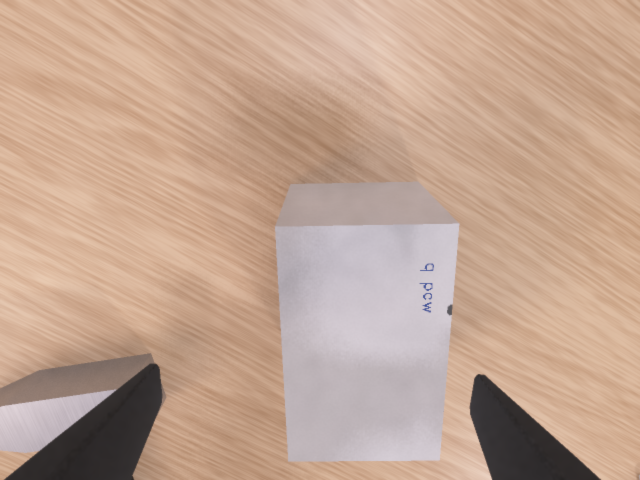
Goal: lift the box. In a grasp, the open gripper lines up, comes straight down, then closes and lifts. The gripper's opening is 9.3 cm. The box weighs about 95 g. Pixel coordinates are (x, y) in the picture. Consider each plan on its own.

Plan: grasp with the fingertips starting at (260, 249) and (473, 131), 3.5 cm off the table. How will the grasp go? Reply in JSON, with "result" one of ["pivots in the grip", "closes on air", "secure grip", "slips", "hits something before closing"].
{"result": "slips"}

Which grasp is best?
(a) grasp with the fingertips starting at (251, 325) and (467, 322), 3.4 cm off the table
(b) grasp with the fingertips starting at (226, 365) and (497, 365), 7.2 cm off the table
(a)

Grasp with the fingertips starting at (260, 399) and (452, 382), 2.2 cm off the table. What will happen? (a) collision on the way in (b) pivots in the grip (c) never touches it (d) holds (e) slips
d
